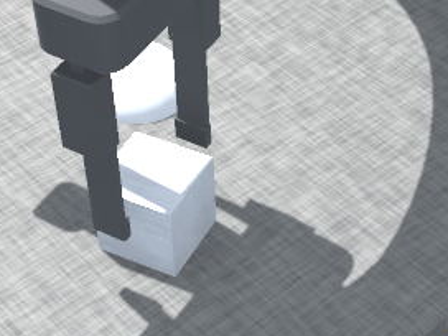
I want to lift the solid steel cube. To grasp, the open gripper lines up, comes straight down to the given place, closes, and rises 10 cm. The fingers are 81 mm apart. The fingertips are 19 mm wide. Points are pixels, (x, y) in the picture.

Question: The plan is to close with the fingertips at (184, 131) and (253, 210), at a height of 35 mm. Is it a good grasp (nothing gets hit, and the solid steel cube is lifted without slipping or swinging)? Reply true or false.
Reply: false
